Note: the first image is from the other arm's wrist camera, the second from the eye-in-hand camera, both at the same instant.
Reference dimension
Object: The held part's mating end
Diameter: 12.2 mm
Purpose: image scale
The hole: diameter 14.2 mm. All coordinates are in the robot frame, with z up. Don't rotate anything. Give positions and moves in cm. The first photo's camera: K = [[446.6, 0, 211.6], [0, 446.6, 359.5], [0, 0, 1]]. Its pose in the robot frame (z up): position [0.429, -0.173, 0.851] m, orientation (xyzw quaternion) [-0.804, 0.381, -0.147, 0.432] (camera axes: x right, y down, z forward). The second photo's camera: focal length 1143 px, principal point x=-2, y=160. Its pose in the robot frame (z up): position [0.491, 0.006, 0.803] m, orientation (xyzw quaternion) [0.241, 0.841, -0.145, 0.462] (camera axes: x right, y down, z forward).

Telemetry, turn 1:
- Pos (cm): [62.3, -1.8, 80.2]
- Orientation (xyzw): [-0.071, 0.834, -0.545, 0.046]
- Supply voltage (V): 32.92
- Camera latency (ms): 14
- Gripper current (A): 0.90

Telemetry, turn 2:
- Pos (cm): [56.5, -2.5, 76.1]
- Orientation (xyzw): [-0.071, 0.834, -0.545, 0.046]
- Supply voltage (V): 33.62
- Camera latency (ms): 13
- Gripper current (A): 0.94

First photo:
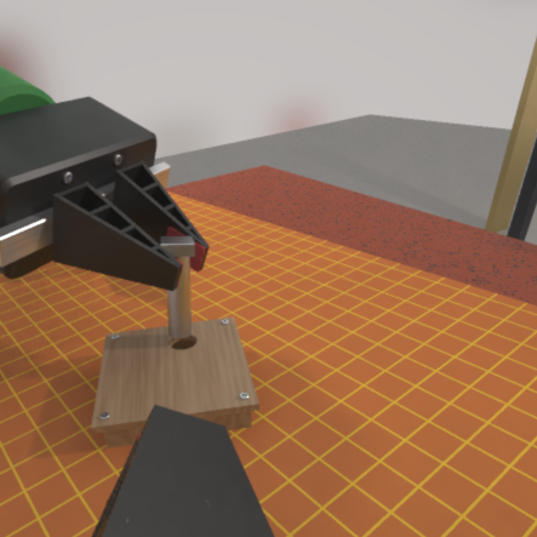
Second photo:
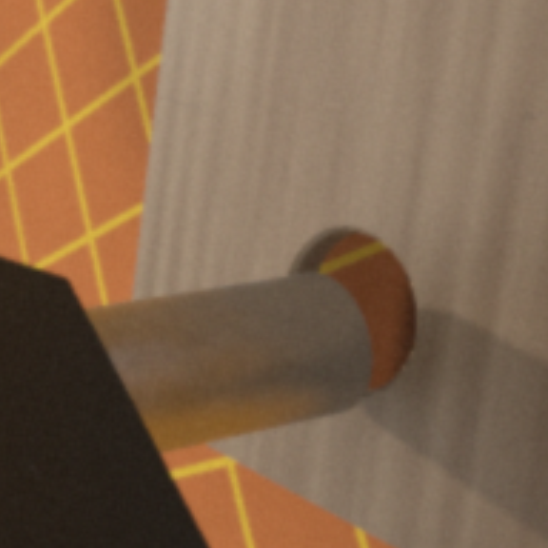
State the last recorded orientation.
[-0.071, 0.834, -0.545, 0.046]

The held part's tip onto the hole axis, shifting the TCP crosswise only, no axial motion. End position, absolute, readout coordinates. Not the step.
[56.4, -2.7, 76.1]
